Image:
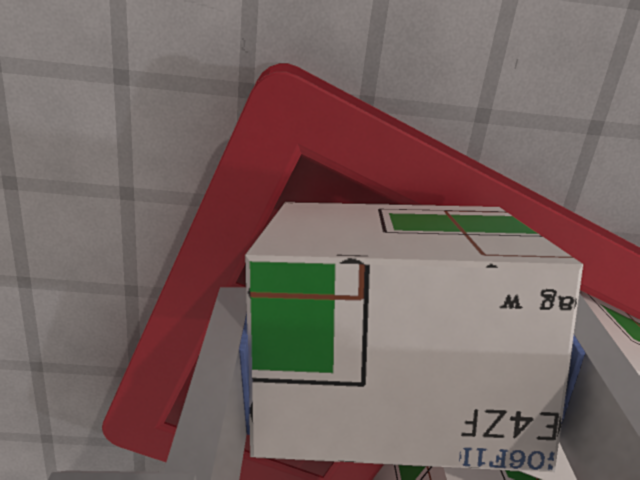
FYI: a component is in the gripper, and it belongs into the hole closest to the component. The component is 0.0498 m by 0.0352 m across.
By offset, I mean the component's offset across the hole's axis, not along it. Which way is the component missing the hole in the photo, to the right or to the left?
It's missing it to the right.

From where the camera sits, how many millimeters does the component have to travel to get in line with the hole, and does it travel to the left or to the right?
5.8 mm, to the left

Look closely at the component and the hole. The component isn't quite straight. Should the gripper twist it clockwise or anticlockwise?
clockwise

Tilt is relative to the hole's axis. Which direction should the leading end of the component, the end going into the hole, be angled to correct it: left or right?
left

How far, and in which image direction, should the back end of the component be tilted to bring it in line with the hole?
2.3° to the right

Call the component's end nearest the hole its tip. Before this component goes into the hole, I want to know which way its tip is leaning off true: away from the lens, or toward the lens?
Away from the lens
